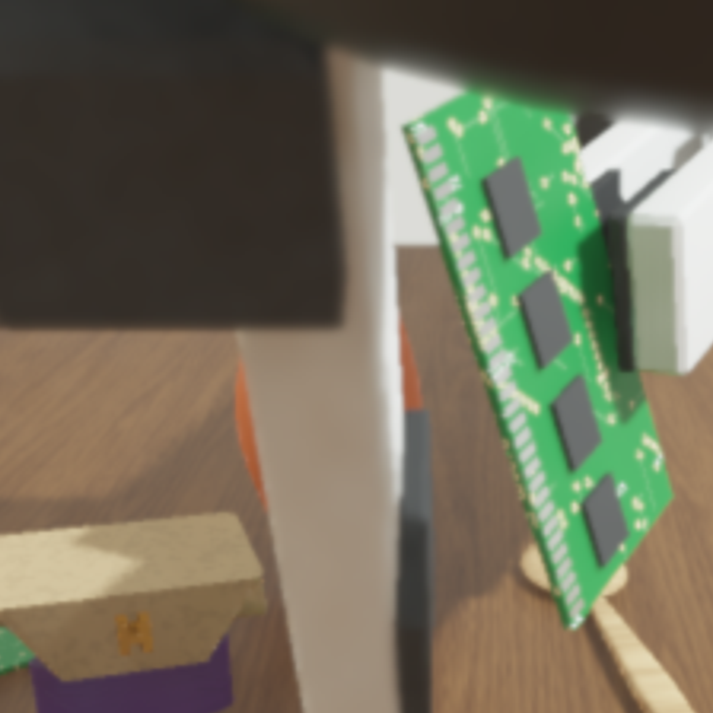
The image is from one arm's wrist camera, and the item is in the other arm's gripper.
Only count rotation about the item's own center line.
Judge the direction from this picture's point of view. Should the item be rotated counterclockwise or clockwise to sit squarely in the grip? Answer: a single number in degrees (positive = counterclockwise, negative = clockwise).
-13
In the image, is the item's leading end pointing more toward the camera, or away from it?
toward
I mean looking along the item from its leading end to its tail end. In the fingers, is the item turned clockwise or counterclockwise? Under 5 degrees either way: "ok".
counterclockwise
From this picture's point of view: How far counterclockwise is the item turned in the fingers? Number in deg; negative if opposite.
13
